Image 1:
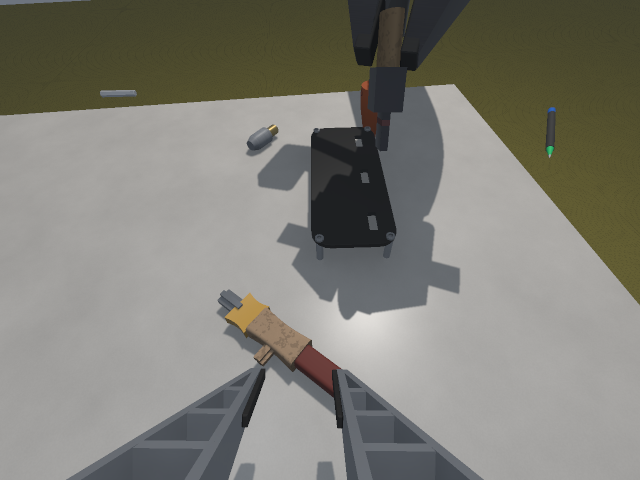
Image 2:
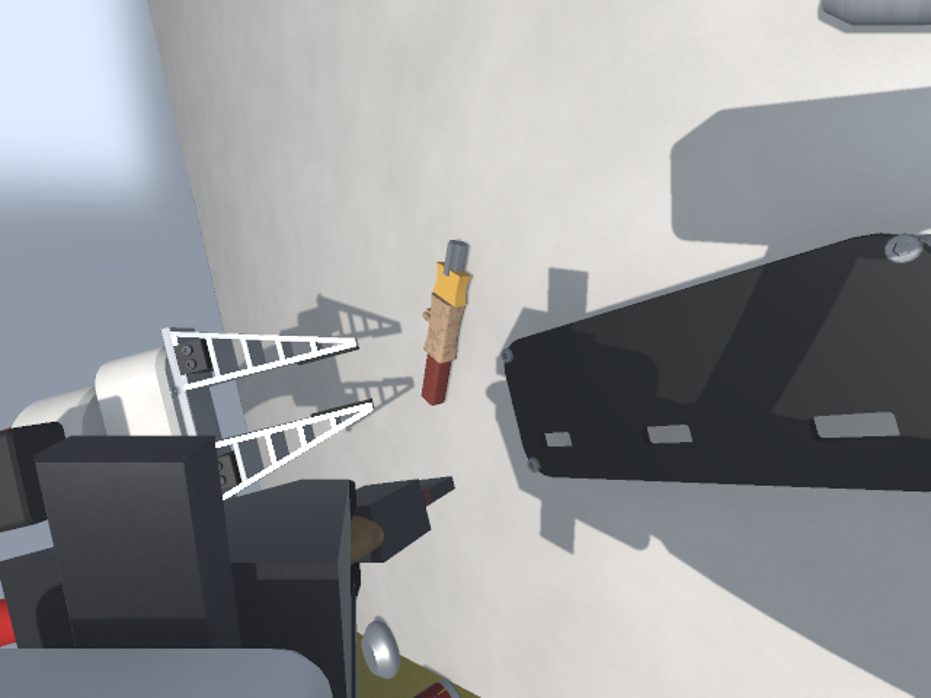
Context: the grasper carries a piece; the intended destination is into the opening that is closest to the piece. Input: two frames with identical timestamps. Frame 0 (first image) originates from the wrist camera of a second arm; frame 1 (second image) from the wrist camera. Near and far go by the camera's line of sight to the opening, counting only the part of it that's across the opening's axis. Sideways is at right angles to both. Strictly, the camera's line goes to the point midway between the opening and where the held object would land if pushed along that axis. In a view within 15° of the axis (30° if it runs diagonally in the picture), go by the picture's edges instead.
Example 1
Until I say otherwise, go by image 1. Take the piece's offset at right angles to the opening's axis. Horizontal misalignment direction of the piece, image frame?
left
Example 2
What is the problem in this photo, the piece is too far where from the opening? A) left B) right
A
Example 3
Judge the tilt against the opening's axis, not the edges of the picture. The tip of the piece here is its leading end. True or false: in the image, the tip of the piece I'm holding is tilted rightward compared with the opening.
True
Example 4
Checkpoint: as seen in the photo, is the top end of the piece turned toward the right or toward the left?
left
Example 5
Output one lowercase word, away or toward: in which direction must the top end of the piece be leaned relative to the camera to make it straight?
toward
